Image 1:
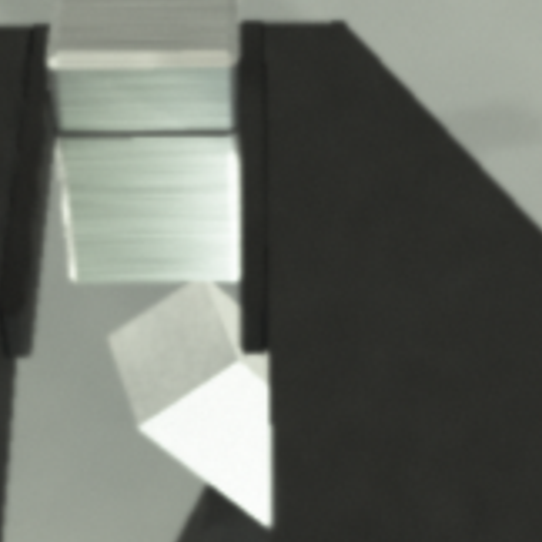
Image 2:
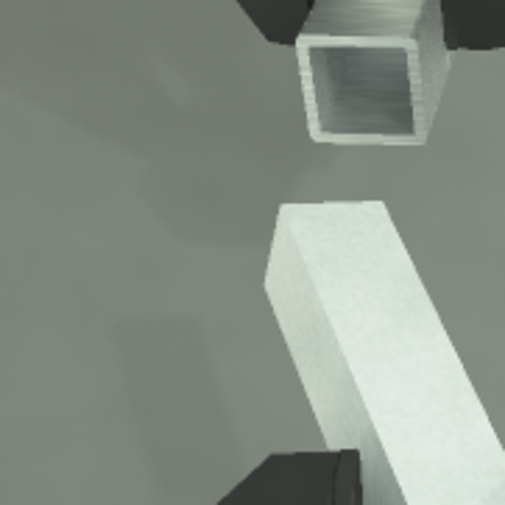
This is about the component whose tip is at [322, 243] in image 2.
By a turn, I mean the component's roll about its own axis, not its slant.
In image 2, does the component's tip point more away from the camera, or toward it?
away
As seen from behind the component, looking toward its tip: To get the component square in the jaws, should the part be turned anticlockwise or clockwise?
anticlockwise
